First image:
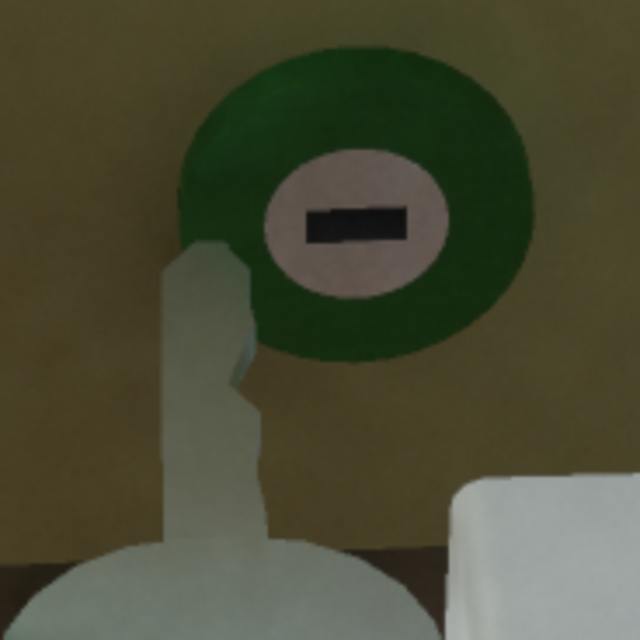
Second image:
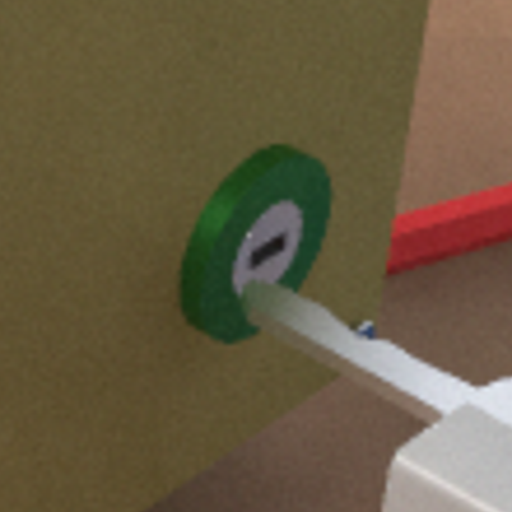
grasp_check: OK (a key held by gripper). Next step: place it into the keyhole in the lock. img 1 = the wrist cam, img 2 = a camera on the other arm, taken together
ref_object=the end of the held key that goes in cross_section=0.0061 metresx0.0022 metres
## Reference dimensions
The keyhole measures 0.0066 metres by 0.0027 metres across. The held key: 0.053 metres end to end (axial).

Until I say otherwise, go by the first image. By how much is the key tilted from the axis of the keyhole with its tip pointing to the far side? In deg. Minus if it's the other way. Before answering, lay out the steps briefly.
If it were straight, the key would be seen about 37° from end-on
It's seen about 37° from end-on
Its back end leans 37 - 37 = 0°
Final answer: 0

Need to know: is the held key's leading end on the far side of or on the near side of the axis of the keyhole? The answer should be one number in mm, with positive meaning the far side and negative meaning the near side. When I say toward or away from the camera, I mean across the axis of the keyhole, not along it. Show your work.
The first image: tip at [208, 255], keyhole at [356, 224]
The second image: tip at [246, 291], keyhole at [267, 250]
Let g be the gap along the axis, d the offset away from the first image's camera, and s the offset to the right in the first image
s ≈ -9.7 mm
In the first image it looks 1.0 mm out along the axis: 0.6 g + 0.8 d + 0.04 s = 1.0
In the second image it looks 0.0 mm out along the axis: 0.88 g + 0.3 d + 0.36 s = 0.0
Solving: g = 4.5 mm, d = -1.7 mm
Final answer: -1.7
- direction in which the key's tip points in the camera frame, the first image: [-0.01, -0.68, 0.74]
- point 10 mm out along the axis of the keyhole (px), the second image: [338, 288]
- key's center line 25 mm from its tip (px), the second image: [435, 395]
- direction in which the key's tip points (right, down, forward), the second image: [-0.72, -0.41, 0.56]
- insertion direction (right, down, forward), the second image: [-0.72, -0.41, 0.56]
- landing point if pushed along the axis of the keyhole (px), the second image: [213, 273]
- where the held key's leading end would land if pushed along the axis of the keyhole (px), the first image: [207, 213]
